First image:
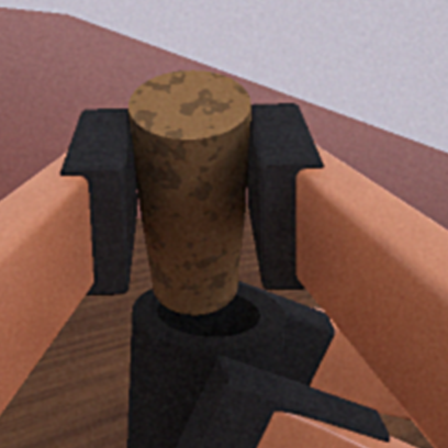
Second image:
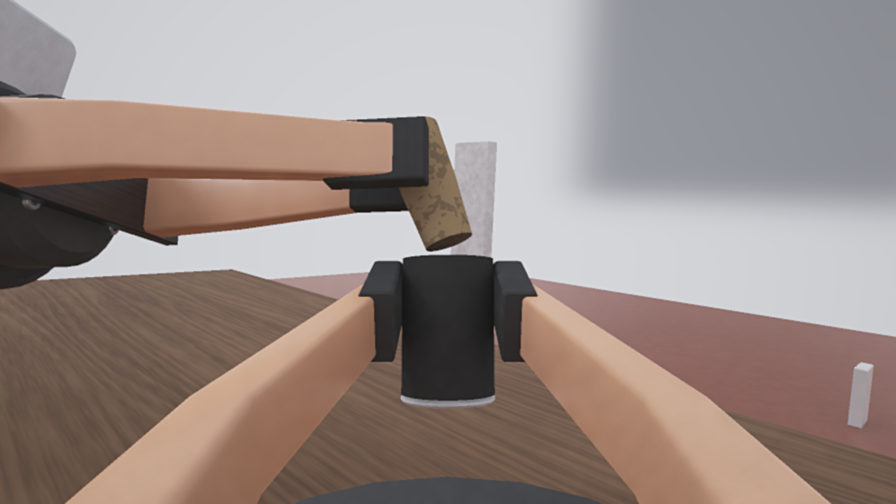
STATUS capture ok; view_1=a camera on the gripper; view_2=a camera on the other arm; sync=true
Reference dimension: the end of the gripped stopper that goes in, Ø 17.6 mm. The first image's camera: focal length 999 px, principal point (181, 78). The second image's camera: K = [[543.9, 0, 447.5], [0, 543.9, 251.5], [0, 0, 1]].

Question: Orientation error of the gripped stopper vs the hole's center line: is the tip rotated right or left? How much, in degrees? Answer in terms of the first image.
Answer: 3° right
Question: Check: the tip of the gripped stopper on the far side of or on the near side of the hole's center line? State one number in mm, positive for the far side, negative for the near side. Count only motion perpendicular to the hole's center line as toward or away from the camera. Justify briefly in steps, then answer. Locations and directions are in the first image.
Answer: The first image: tip at (195, 282), hole at (208, 312)
The second image: tip at (449, 242), hole at (447, 259)
Let g be the gap along the axis, d the offset away from the first image's camera, and s the offset to the right in the first image
s ≈ -2.6 mm
In the first image it looks 4.8 mm out along the axis: 0.9 g + 0.44 d = 4.8
In the second image it looks 0.4 mm across the axis (right is positive): 0.99 d - 0.14 s = 0.4
Solving: g = 5.3 mm, d = 0.0 mm
So: 0.0
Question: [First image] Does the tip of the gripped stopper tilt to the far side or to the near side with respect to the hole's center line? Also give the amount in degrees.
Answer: 20° to the far side
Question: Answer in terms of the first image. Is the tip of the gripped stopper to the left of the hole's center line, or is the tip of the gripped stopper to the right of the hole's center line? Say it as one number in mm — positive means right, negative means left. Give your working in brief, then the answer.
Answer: Tip at (195, 282), hole at (208, 312)
Gap along the axis ≈ 5.3 mm
Pushed straight in, it lands at (193, 311)
Its miss has a component of 15.0 px left
Scale that way ≈ 5.77 px/mm
Offset = 15.0 / 5.77 = 2.6 mm
So: -2.6
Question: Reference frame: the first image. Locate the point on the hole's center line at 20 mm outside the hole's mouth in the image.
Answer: (214, 203)
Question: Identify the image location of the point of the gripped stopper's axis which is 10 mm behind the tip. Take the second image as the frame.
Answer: (438, 212)
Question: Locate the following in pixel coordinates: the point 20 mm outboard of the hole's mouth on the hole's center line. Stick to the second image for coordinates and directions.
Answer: (447, 192)
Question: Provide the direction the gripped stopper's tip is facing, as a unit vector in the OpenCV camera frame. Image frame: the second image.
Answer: [0.33, 0.92, -0.21]
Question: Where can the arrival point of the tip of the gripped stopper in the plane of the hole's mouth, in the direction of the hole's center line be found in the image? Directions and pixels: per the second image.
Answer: (449, 259)
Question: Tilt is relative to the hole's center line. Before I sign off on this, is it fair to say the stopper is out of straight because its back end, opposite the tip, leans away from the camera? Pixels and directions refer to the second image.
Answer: Yes
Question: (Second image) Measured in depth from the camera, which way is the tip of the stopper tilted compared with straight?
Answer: Toward the camera
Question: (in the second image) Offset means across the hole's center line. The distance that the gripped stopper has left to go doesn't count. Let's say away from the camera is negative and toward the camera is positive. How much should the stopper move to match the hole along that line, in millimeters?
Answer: +2.6 mm
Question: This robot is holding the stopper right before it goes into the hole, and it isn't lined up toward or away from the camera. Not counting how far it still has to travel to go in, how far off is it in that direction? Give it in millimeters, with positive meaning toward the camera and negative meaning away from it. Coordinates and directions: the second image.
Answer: -2.6 mm
